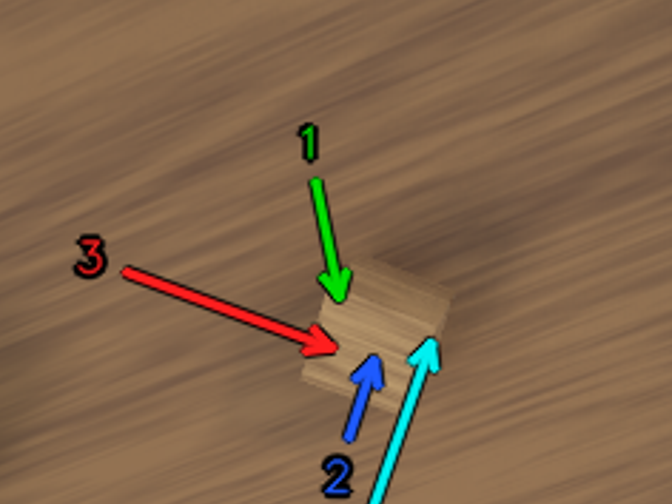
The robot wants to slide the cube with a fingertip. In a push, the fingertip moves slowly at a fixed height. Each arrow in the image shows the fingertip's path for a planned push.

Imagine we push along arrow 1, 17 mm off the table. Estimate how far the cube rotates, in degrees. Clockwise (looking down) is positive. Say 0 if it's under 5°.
-8
